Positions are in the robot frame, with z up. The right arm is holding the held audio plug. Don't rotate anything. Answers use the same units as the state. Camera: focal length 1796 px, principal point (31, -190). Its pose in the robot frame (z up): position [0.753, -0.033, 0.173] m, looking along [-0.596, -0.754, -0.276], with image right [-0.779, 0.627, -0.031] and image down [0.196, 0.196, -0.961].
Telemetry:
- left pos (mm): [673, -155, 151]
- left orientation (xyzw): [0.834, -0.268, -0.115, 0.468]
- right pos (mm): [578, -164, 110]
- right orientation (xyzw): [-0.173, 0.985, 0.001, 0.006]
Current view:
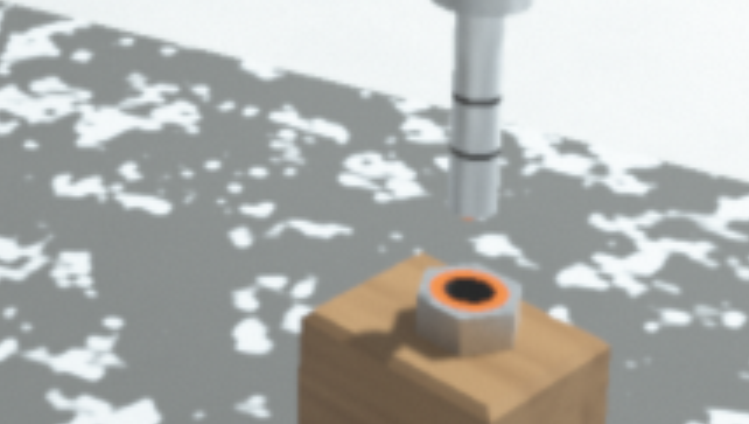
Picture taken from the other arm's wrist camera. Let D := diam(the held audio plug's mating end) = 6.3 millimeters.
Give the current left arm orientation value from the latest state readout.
[0.834, -0.268, -0.115, 0.468]
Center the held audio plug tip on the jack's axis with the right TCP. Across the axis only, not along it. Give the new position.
[578, -164, 110]
